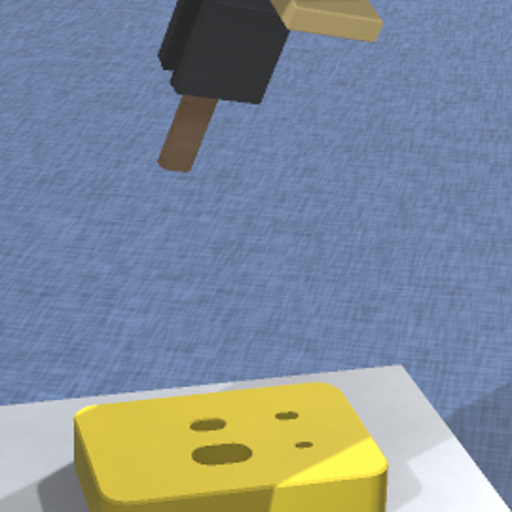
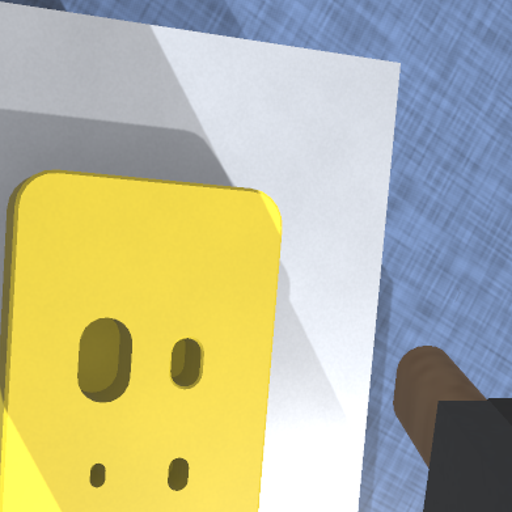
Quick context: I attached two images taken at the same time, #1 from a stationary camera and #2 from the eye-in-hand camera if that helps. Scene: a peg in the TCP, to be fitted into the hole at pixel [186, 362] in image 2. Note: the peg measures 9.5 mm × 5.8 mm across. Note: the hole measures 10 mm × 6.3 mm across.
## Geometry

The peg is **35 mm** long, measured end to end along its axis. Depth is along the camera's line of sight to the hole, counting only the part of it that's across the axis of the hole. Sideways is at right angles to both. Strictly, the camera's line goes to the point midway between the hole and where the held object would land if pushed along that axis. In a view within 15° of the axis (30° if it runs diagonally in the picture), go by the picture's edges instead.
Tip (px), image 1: [174, 165]
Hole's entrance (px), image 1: [207, 424]
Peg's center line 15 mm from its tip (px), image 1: [192, 118]
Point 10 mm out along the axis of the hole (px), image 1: [207, 392]
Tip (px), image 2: [421, 385]
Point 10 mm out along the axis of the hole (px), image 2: [202, 370]
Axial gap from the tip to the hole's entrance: 78 mm
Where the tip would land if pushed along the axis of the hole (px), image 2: [190, 315]
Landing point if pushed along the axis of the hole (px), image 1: [173, 428]

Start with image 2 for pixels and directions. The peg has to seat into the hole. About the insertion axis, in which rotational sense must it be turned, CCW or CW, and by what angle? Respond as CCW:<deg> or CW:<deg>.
CW:6.1

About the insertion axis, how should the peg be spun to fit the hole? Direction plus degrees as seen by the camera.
CW 6.1°

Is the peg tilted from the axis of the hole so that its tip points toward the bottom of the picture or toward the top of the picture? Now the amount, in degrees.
19.1° up

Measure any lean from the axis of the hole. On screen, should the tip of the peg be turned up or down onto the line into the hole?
down

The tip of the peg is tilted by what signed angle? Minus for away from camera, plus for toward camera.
-9.4°

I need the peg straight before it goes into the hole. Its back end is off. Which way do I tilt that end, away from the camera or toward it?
Away from the camera.
